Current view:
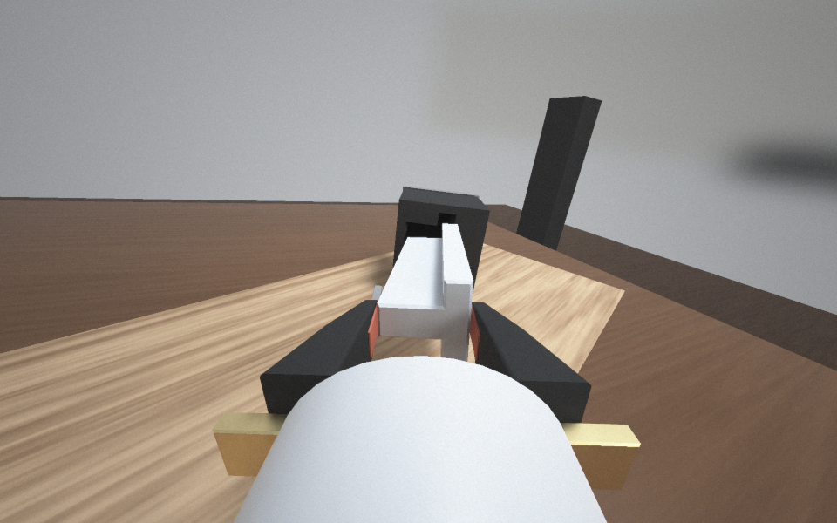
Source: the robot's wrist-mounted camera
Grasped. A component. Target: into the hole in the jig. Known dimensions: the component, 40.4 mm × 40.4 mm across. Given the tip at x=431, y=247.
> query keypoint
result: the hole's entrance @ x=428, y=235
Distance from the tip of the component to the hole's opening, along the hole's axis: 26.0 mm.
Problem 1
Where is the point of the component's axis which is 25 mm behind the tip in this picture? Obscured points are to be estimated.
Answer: x=430, y=255
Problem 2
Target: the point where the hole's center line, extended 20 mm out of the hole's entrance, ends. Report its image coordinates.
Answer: x=428, y=242
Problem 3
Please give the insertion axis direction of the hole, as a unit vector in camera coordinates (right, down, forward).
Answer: [0.03, -0.37, 0.93]
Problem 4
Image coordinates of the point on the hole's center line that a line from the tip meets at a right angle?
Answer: x=428, y=244
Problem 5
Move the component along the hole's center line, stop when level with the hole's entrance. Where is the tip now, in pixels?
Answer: x=431, y=237
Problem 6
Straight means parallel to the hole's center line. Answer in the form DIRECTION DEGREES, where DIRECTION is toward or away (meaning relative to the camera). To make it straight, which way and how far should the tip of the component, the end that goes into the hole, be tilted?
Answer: toward 4
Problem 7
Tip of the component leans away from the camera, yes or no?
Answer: Yes
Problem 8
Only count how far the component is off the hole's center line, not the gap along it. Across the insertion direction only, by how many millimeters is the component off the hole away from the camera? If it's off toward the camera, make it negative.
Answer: +2.5 mm
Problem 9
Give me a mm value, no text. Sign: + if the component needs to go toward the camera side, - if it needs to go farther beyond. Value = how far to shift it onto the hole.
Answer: 2.5
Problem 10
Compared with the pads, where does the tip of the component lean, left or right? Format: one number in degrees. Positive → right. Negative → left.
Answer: 3
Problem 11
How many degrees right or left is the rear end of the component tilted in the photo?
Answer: 2° left.
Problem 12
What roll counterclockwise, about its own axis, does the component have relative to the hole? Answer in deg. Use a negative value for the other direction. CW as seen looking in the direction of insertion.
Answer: 6
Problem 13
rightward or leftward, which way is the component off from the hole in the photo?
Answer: rightward
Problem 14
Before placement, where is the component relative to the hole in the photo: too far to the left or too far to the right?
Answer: It's too far to the right.
